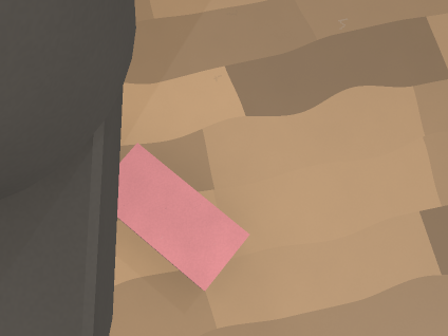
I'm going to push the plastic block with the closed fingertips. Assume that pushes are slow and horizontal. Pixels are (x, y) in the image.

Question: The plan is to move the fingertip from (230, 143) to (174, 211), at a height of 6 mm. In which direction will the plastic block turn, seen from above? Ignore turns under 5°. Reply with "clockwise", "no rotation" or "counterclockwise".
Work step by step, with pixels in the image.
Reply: In the image, it goes mostly down.
The center of mass is at (169, 217).
The push's line passes through the center of mass.
Pushing down, through the center of mass, slides it with almost no turn.
Answer: no rotation
